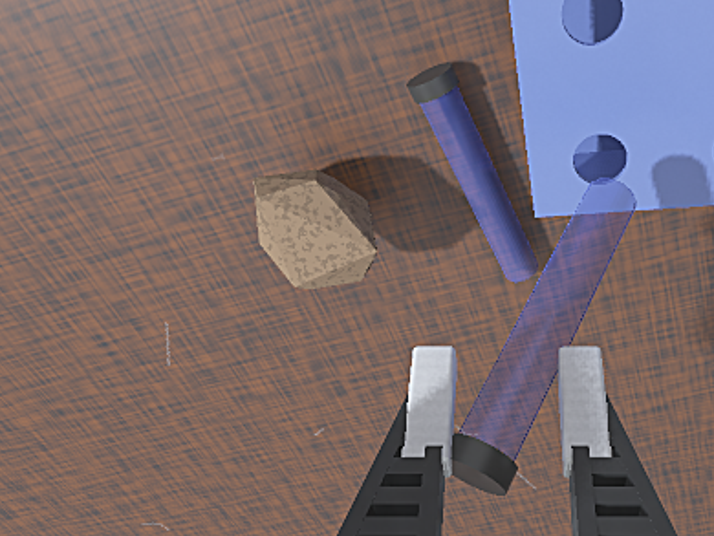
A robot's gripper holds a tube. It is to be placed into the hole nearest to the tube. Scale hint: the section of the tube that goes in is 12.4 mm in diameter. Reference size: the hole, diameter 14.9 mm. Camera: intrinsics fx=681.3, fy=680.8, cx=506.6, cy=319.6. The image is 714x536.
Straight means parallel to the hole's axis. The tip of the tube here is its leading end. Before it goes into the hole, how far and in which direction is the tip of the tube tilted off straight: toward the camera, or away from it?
22° toward the camera
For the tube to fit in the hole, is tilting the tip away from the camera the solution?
Yes
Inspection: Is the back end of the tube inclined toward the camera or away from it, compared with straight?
The back end is inclined 22° away from the camera.
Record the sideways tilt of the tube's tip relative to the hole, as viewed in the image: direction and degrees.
Right, 22°
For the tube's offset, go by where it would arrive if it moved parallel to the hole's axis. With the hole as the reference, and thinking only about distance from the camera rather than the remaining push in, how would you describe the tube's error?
Closer to the camera than the target
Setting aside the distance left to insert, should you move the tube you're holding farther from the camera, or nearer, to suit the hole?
Farther
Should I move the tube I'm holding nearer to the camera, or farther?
I should move it farther.
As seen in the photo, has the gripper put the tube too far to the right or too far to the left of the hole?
It has put it too far to the right.
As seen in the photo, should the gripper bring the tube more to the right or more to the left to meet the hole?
It should bring it more to the left.
